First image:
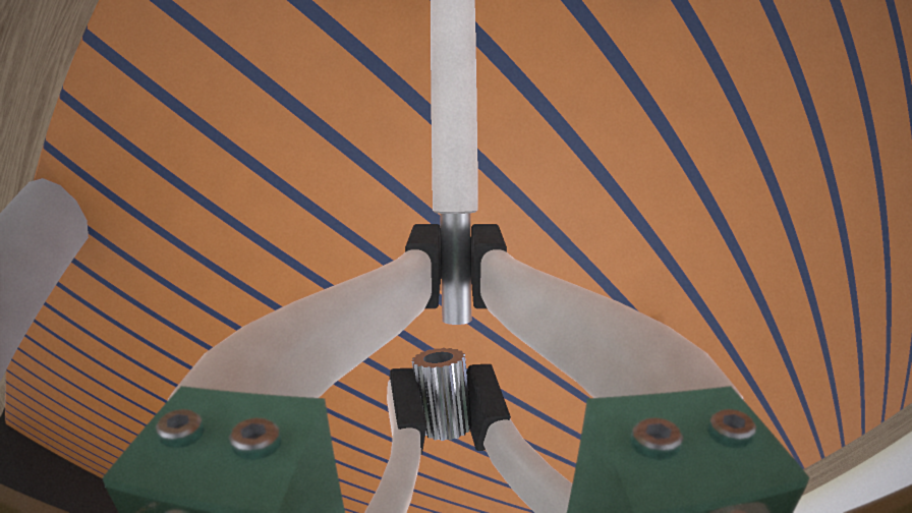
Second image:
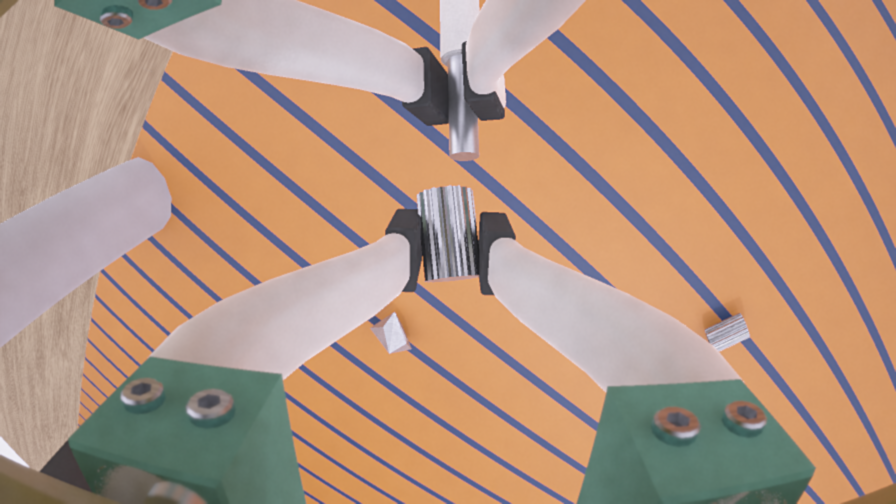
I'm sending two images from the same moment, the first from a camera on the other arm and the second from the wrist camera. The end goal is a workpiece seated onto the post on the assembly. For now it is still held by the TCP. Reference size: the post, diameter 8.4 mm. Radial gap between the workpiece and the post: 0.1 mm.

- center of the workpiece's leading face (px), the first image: (438, 357)
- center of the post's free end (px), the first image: (456, 320)
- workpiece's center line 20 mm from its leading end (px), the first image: (445, 417)
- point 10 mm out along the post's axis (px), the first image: (457, 352)
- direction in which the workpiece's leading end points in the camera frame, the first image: [-0.10, -0.98, -0.17]
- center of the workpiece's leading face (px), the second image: (444, 193)
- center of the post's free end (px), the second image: (464, 156)
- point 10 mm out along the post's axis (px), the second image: (465, 191)
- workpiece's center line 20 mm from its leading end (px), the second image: (452, 265)
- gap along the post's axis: 10.7 mm
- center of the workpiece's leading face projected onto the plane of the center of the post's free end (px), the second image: (443, 156)
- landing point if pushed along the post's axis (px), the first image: (437, 322)
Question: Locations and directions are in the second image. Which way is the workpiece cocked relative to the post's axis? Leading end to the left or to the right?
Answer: left
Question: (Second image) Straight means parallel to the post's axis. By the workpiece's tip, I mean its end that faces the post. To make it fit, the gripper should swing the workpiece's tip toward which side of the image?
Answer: Right
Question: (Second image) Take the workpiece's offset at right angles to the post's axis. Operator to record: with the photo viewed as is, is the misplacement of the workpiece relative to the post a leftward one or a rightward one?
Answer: Leftward
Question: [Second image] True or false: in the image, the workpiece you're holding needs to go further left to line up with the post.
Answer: False
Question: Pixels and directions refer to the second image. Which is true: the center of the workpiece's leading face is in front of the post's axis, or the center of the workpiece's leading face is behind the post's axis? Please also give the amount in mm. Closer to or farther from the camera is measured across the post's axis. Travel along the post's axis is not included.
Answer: in front, 0.5 mm
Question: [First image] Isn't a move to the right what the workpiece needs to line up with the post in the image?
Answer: Yes
